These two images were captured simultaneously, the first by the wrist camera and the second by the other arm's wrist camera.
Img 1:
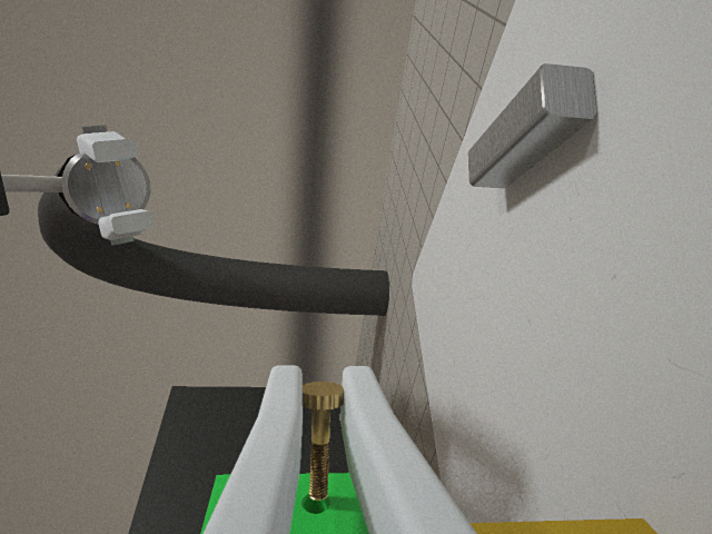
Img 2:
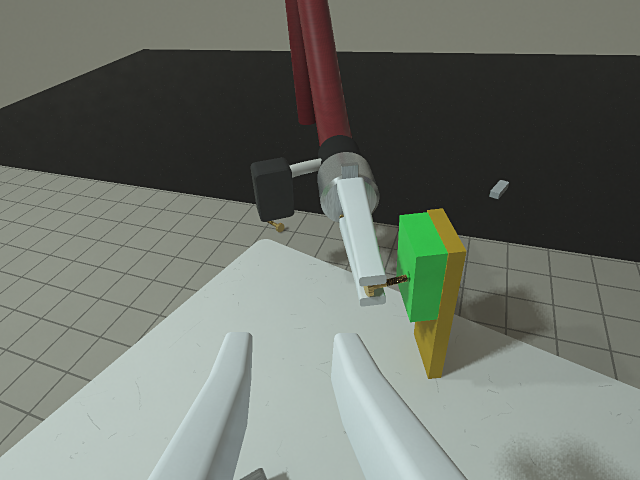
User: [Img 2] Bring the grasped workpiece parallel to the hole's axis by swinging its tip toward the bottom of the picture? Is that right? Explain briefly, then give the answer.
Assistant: Tip at x=406, y=278
30 mm back along its center line: x=371, y=286
If it were straight, that would be at x=369, y=282
The difference has a component of 4.5 px toward the bottom of the picture
At about 1.25 px/mm, that's 4.5 / 1.25 = 3.6 mm
Its rear end leans asin(3.6 / 30) = 7° that way, so its tip points toward the top of the picture
Final answer: yes

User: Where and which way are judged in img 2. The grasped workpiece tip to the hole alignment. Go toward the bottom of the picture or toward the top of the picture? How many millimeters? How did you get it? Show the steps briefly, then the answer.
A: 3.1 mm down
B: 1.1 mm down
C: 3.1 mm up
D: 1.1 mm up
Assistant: Tip at x=406, y=278, hole at x=408, y=276
Gap along the axis ≈ 2.0 mm
Pushed straight in, it lands at x=409, y=277
Its miss has a component of 1.4 px toward the bottom of the picture
Scale that way ≈ 1.24 px/mm
Offset = 1.4 / 1.24 = 1.1 mm
Final answer: D

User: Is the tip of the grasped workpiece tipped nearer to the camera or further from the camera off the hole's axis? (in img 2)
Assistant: further
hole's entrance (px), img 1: x=315, y=502
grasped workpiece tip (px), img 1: x=318, y=495
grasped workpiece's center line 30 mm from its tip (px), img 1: x=321, y=403
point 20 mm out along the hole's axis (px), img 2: x=384, y=279
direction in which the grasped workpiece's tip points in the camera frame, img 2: [0.96, -0.21, 0.15]
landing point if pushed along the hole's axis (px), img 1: x=318, y=501

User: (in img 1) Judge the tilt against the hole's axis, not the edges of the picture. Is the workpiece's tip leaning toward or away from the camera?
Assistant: It's leaning toward the camera.

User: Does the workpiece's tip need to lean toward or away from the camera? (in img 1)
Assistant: It needs to lean away from the camera.

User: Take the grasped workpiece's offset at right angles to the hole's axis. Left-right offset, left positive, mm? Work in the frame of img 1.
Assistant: -0.8 mm

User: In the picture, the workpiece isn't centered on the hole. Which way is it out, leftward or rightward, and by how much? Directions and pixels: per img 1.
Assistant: Rightward, 0.8 mm
